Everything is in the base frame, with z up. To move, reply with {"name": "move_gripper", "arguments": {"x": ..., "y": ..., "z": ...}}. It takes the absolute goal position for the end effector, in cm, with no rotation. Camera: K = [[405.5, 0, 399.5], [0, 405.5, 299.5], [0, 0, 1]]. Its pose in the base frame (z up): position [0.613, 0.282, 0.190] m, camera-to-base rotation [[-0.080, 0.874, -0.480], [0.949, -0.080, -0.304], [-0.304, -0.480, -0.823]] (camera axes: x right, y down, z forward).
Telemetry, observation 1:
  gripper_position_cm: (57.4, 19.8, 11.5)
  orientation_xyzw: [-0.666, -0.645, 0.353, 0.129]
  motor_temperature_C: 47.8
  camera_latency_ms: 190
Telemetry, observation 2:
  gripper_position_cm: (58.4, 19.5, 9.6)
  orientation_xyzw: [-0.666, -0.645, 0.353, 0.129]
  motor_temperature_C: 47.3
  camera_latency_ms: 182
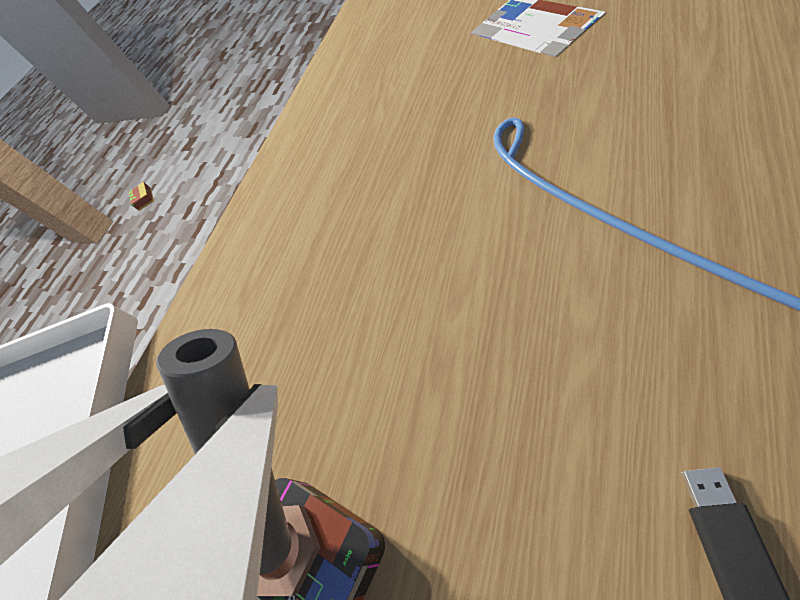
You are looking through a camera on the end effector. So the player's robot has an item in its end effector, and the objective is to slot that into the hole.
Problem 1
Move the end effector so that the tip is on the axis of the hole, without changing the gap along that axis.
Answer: {"name": "move_gripper", "arguments": {"x": 58.5, "y": 19.4, "z": 9.6}}
